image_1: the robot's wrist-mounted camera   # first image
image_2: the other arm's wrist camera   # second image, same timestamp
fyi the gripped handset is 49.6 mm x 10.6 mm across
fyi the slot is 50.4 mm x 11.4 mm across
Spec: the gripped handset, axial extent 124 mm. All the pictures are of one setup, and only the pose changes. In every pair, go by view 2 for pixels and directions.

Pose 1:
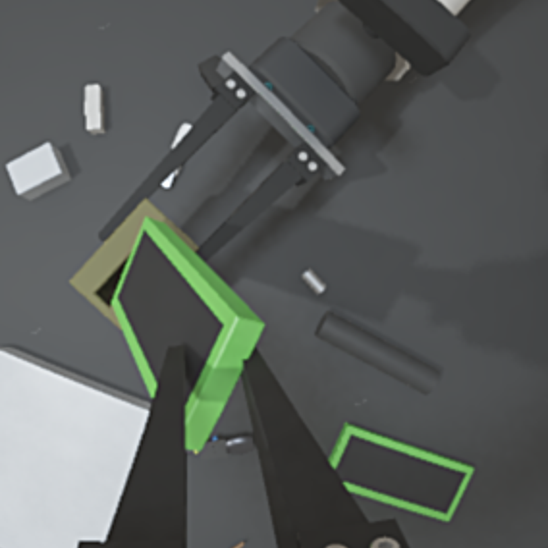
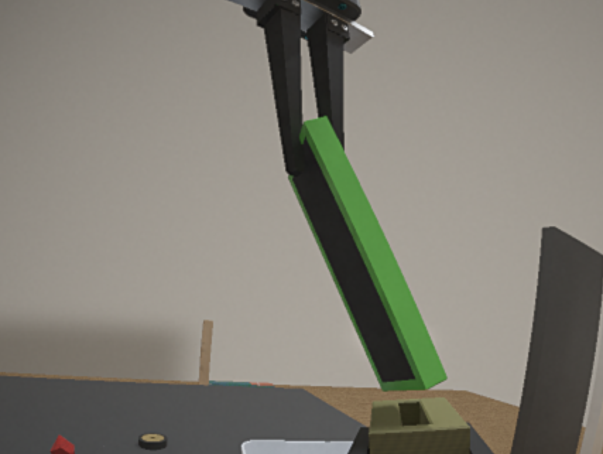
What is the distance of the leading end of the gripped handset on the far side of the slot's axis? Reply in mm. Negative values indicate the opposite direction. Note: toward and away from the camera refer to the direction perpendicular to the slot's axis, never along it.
-4.1
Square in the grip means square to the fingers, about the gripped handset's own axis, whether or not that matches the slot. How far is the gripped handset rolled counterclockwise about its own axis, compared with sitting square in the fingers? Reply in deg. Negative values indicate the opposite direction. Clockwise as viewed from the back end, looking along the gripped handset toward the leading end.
-27.0
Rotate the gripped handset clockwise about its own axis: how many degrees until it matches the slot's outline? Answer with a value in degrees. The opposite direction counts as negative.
+22.3
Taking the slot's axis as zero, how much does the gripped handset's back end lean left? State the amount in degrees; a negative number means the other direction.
+20.7
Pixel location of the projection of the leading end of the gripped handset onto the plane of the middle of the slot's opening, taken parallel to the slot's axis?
x=412, y=413

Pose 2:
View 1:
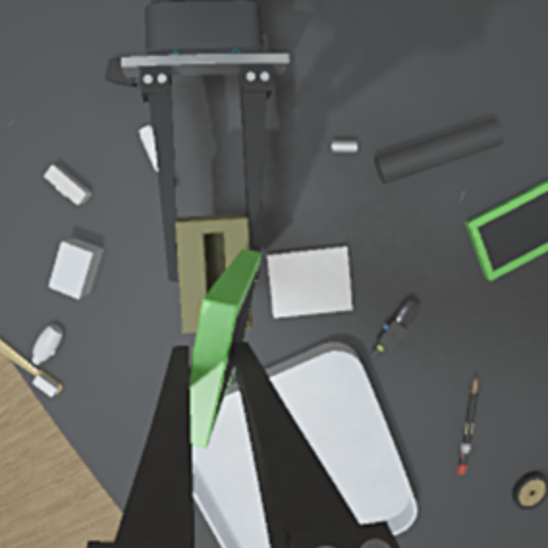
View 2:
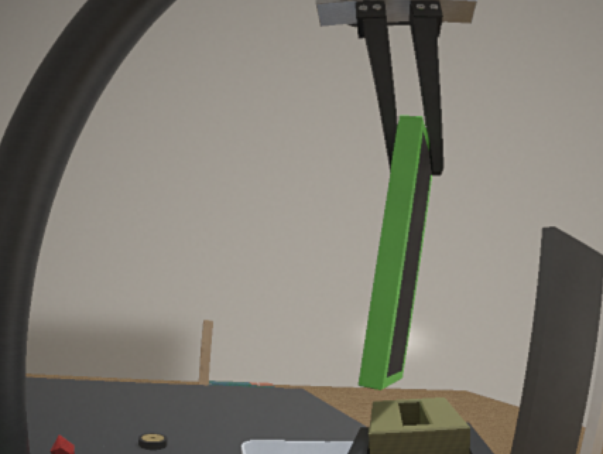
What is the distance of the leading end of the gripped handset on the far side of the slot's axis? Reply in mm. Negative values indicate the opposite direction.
+7.9
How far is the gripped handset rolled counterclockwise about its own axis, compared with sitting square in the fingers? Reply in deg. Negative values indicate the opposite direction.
-13.1
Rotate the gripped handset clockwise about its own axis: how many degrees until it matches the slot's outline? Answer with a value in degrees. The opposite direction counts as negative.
-13.1
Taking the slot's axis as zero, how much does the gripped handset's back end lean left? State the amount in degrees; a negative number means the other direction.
-11.7
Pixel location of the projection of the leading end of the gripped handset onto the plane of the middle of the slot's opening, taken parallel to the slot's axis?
x=384, y=408

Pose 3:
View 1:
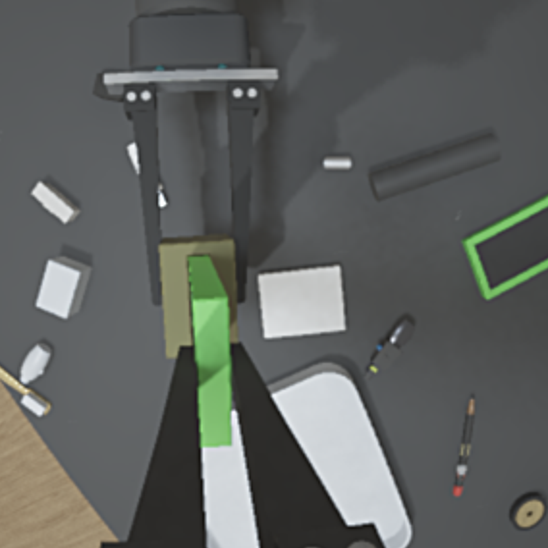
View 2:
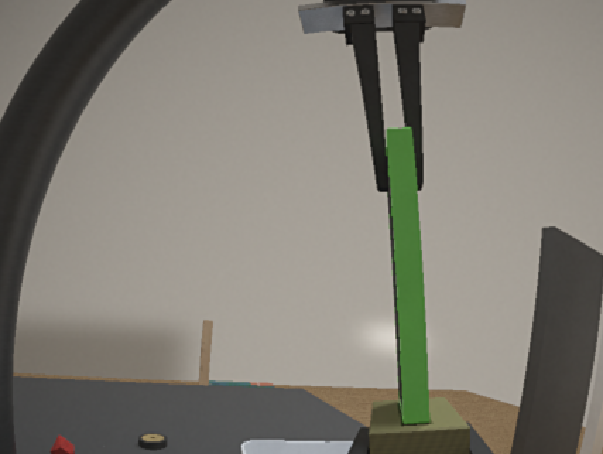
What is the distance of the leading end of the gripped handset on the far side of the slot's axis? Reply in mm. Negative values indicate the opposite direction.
0.0
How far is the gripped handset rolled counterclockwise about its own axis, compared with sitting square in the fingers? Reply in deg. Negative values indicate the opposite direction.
0.0
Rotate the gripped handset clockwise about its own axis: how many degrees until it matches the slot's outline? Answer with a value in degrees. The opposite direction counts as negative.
0.0
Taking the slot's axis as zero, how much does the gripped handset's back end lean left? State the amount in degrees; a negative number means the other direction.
0.0
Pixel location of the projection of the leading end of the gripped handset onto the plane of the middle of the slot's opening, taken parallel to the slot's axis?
x=412, y=411
